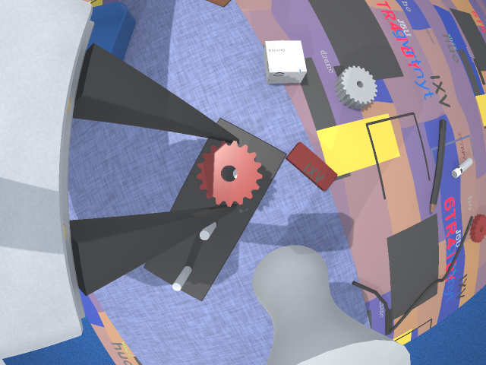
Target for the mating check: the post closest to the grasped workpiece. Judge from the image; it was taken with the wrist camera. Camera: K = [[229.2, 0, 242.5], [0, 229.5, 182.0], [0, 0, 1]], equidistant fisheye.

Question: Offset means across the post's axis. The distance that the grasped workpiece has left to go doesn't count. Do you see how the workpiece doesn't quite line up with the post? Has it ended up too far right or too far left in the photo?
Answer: It's ended up too far left.
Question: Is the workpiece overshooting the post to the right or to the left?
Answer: left
